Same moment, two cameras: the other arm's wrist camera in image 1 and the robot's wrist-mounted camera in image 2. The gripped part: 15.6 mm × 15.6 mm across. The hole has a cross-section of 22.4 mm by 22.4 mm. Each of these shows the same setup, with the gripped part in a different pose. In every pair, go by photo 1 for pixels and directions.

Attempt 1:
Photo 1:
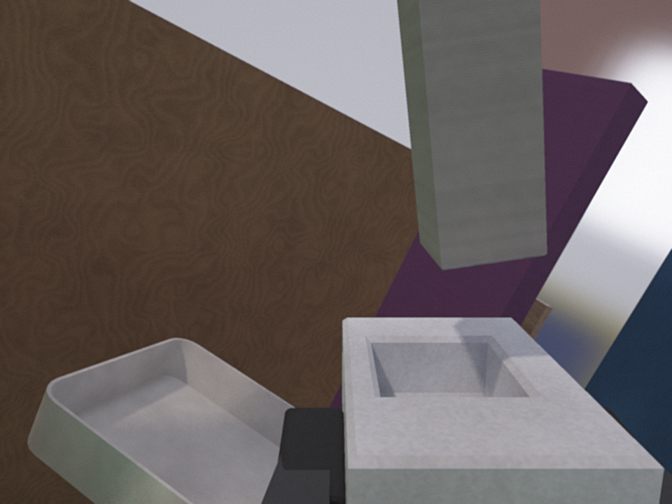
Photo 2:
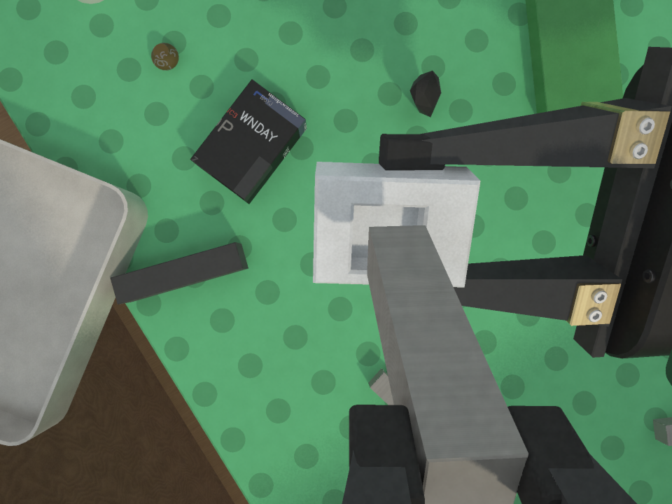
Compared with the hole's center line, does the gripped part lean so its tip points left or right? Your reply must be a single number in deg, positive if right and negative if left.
6.7
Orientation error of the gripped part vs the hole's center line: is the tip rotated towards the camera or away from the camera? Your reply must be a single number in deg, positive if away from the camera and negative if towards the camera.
5.5
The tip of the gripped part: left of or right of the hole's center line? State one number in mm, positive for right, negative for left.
4.9
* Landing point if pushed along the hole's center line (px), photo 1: (471, 362)
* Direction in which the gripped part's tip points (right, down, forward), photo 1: [0.14, 0.95, 0.27]

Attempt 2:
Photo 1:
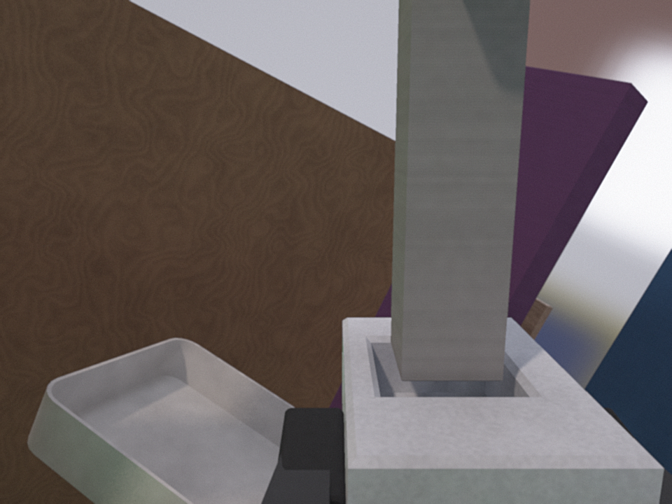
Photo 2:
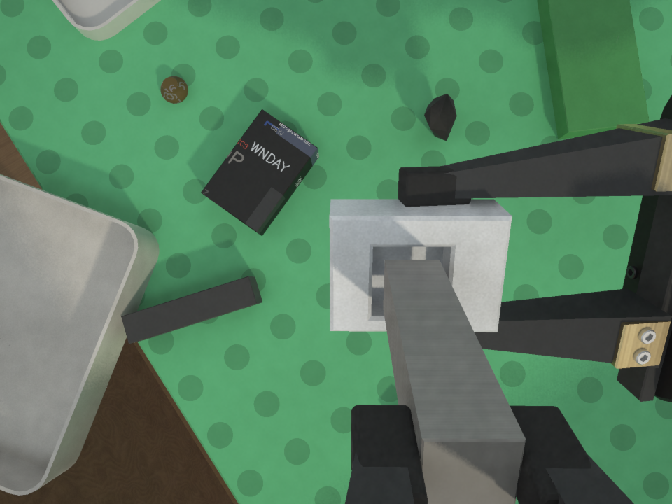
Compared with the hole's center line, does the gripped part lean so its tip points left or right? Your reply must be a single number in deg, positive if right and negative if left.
0.0
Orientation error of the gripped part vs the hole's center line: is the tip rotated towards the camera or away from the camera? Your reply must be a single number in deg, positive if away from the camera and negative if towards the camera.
0.0
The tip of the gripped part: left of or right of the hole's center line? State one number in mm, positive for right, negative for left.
0.0
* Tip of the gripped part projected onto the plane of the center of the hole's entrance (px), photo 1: (441, 362)
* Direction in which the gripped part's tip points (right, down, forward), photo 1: [0.00, 0.98, 0.21]

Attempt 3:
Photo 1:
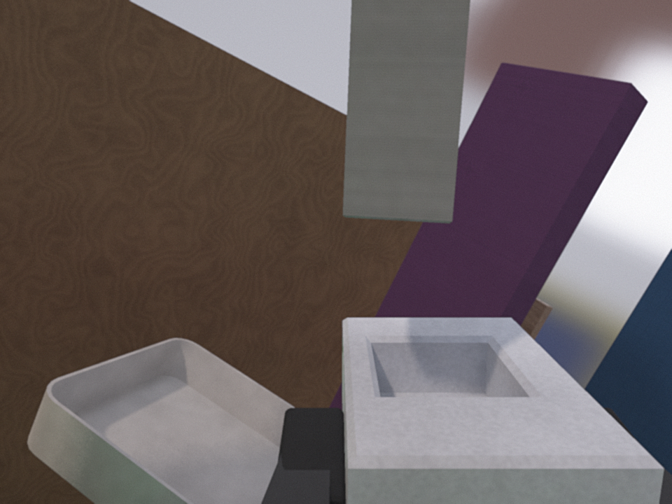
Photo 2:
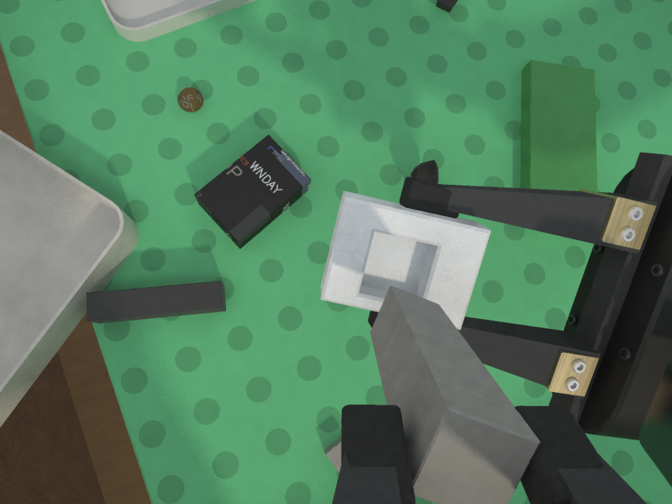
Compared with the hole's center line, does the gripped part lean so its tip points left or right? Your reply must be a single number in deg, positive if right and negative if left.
-2.0
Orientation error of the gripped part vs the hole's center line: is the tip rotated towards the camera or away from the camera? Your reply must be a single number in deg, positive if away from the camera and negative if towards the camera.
-1.1
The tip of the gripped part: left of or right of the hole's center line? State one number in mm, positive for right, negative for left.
-7.8
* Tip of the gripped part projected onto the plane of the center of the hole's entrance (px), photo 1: (394, 362)
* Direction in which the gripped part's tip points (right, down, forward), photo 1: [-0.04, 0.98, 0.19]

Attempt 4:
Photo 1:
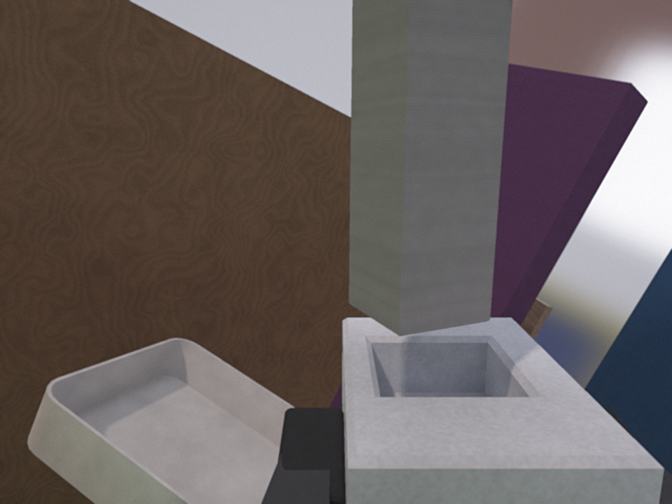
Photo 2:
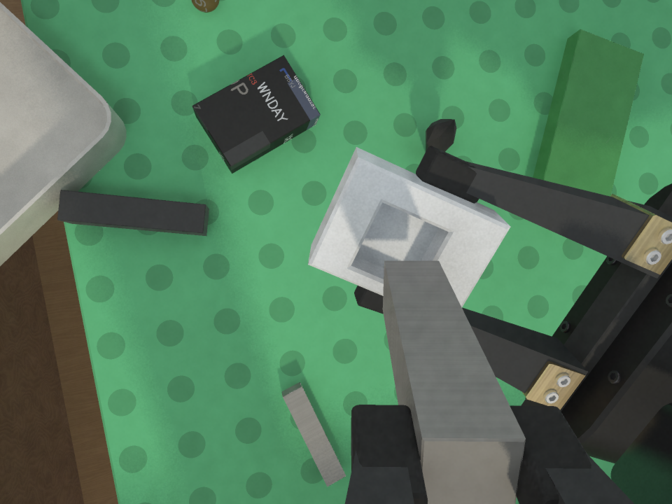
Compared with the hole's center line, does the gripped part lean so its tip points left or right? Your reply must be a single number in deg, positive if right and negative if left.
-0.3
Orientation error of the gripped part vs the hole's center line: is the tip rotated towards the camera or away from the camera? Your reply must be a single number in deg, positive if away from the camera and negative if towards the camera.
-0.1
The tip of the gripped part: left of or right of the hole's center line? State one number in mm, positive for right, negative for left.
-4.4
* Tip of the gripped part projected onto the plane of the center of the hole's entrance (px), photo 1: (413, 375)
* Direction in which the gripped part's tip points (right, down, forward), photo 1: [-0.01, 0.98, 0.21]

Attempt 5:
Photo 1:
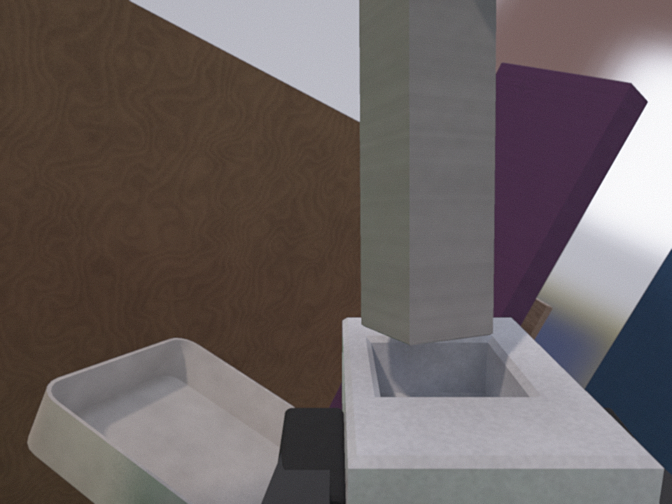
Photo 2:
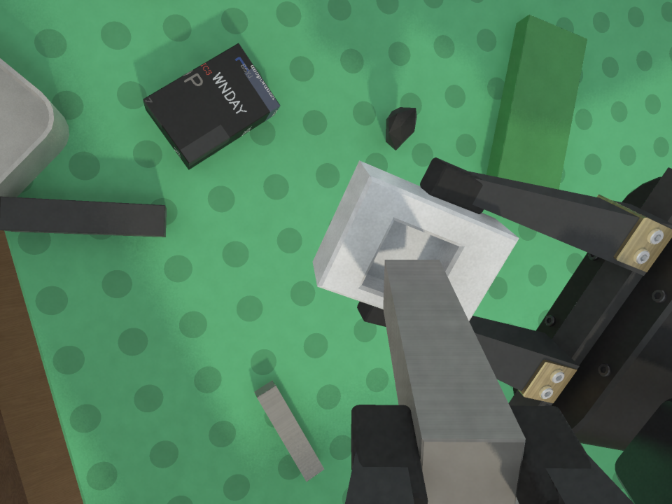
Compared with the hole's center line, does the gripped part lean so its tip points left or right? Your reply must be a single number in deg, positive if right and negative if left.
2.2
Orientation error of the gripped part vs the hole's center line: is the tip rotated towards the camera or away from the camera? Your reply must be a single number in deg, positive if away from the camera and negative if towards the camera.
-7.8
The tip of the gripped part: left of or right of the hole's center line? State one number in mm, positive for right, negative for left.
-3.1
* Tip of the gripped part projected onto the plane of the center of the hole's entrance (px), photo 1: (422, 361)
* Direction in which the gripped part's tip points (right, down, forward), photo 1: [0.01, 1.00, 0.07]

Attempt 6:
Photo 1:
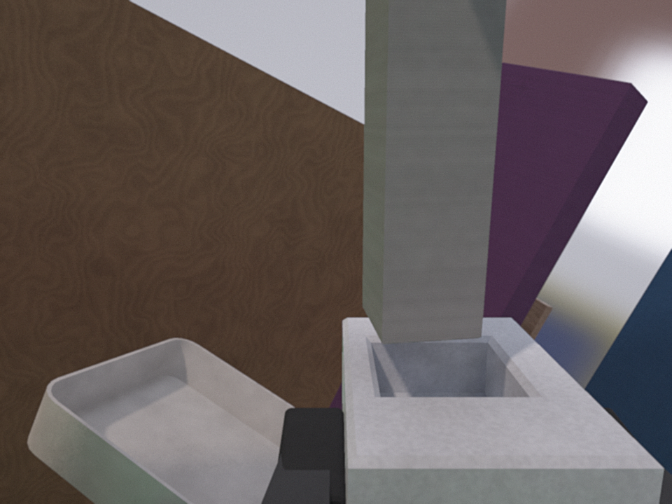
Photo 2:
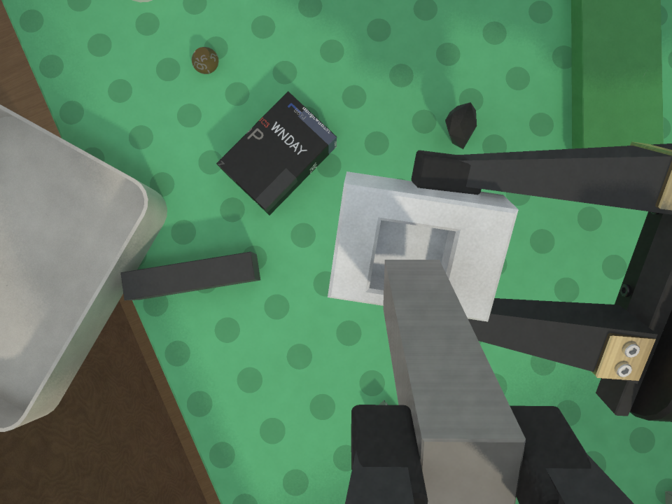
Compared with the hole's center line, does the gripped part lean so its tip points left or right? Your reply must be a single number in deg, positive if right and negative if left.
-0.3
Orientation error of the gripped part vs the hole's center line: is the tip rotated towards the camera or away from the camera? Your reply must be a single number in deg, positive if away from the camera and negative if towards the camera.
3.0
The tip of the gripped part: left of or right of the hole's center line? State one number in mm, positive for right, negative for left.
-4.3
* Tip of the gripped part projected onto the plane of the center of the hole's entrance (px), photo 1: (415, 362)
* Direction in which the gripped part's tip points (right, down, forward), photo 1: [0.00, 0.97, 0.26]
